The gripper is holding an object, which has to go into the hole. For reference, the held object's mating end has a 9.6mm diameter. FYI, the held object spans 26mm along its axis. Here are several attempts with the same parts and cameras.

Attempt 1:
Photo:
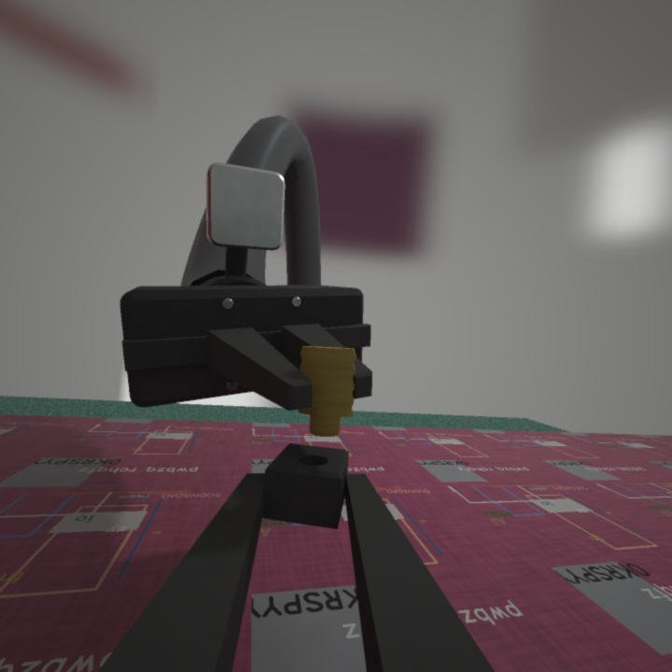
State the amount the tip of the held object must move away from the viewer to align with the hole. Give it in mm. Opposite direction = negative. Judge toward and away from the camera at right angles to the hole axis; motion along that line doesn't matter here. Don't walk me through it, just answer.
6.6

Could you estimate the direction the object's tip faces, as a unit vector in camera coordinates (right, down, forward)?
[-0.04, 1.00, 0.01]

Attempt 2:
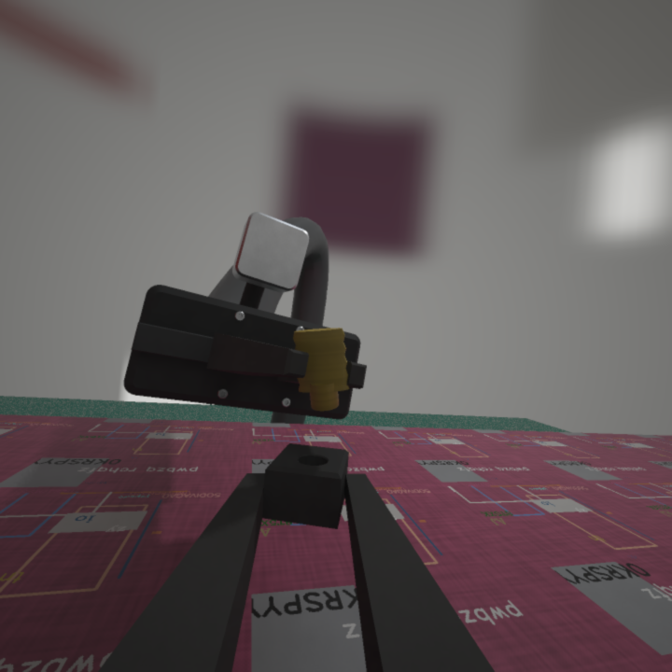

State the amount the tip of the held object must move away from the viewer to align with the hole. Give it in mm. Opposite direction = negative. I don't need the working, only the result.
-3.8

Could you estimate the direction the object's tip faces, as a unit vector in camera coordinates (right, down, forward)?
[0.08, 0.99, 0.14]

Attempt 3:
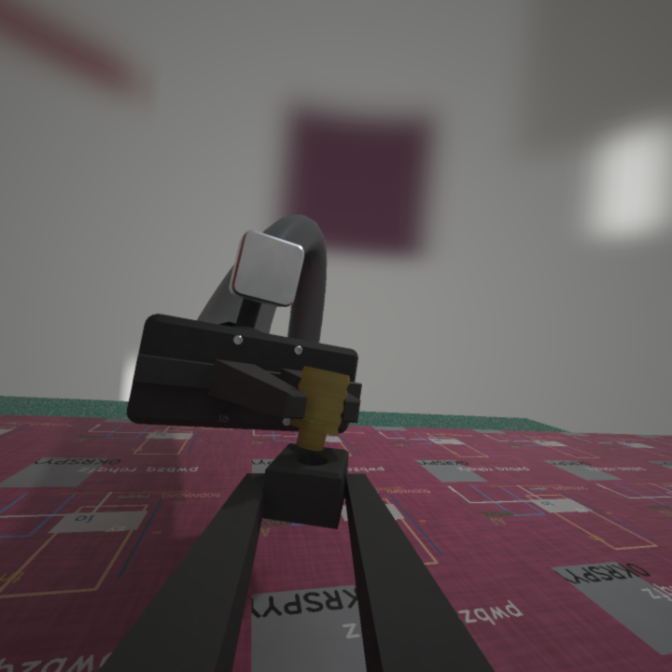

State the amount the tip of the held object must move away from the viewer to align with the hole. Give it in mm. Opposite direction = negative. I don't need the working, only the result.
-3.3

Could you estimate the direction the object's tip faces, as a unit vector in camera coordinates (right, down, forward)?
[-0.22, 0.96, -0.15]

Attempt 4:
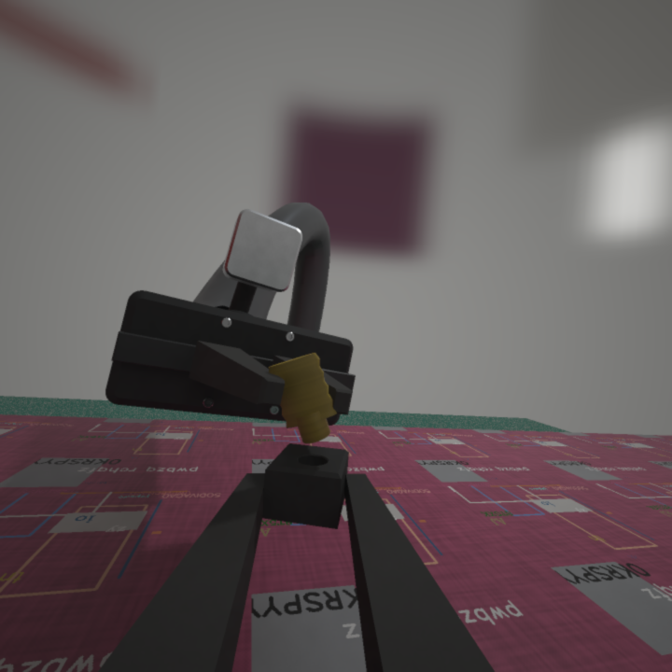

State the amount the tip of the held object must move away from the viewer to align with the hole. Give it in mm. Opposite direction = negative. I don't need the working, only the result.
2.2

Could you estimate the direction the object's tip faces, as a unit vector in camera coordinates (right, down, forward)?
[0.30, 0.95, 0.03]

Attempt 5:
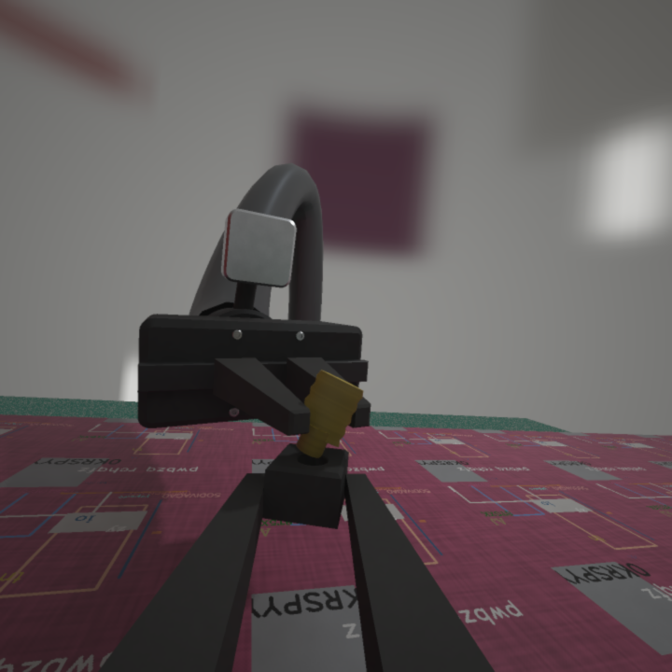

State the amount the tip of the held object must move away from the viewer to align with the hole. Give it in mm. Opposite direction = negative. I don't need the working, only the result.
-3.3

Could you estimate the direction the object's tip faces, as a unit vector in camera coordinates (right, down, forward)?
[-0.43, 0.90, -0.04]

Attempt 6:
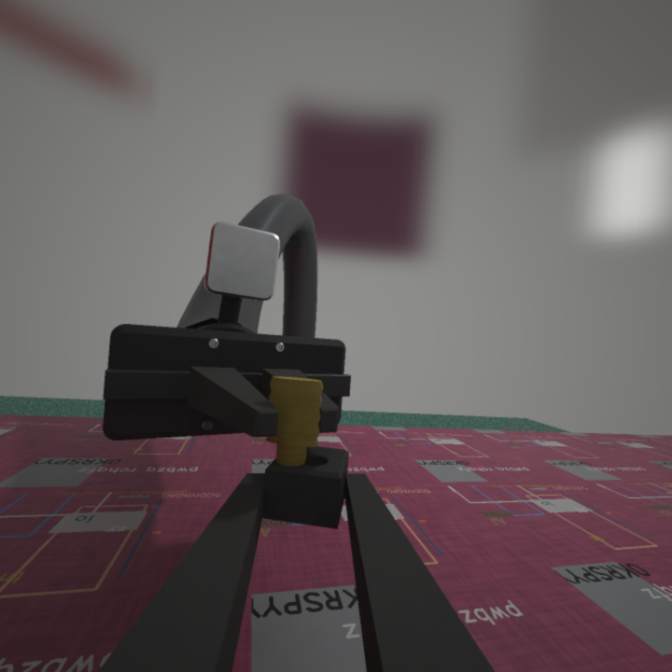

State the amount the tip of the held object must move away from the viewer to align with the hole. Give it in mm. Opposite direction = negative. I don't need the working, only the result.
2.5

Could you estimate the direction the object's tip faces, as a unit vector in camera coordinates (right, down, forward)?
[-0.07, 1.00, -0.02]

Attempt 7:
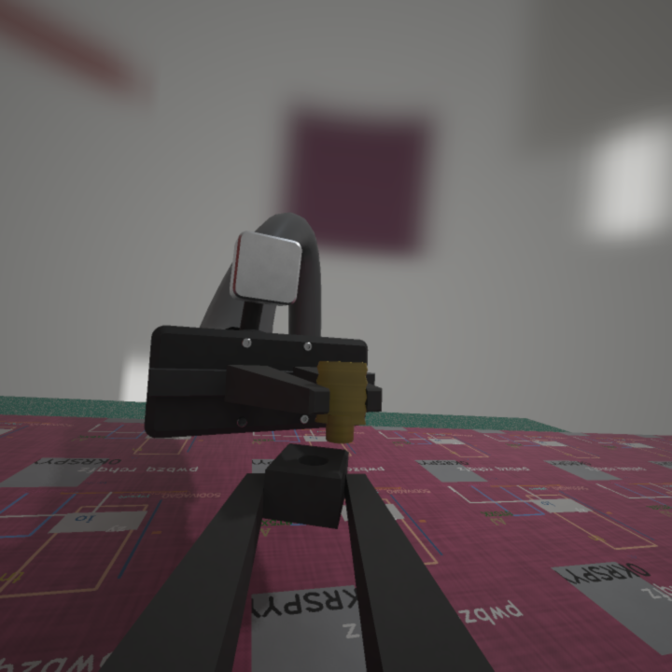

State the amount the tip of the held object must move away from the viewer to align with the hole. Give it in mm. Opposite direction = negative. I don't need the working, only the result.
-2.5

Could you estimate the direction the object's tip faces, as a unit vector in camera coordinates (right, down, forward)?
[-0.04, 1.00, -0.07]

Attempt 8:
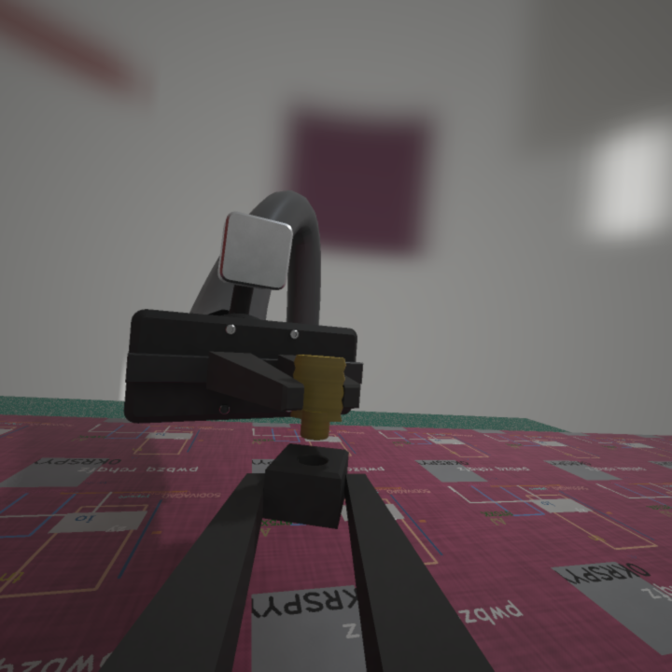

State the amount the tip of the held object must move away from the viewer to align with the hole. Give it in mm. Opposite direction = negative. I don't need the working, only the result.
0.0

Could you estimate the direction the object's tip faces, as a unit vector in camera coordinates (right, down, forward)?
[-0.07, 1.00, -0.02]
